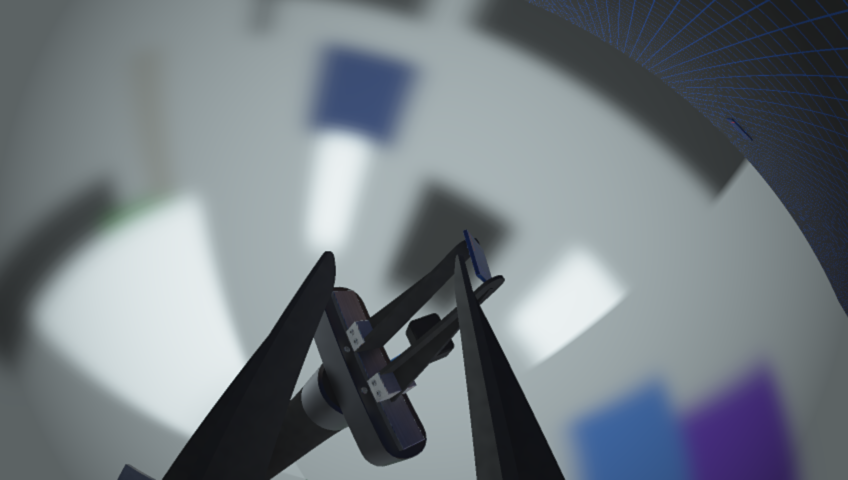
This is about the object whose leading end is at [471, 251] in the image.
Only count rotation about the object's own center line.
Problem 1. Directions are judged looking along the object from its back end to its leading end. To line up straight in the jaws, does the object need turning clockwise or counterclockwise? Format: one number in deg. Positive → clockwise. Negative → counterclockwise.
16
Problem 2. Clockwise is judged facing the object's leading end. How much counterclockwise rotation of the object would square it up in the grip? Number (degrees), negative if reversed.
16
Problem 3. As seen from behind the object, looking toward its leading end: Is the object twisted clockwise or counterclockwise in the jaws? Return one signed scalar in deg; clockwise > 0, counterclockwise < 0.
-16
